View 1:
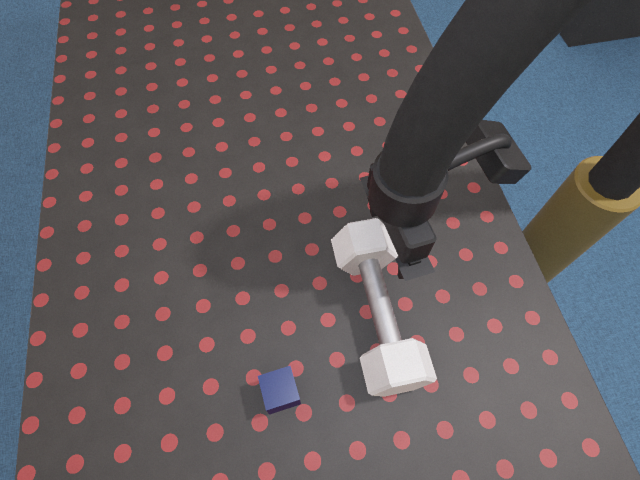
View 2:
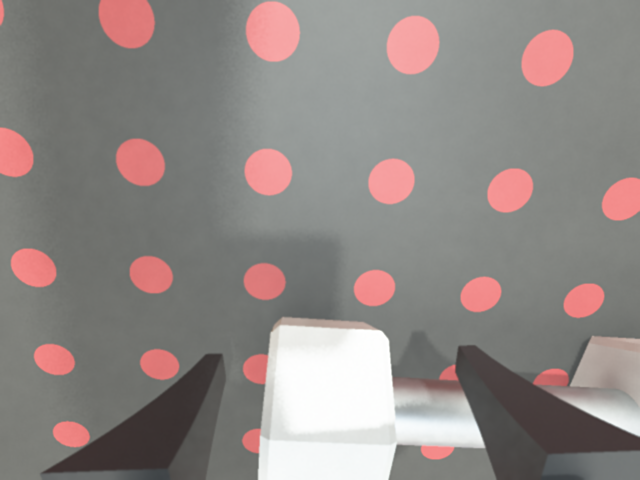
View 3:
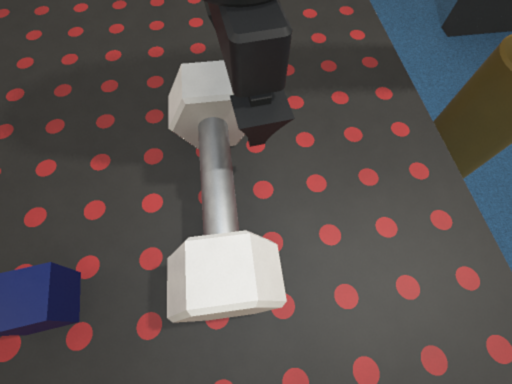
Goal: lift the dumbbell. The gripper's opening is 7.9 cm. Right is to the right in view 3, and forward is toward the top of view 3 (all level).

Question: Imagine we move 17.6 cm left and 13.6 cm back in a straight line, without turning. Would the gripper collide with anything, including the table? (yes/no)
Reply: yes
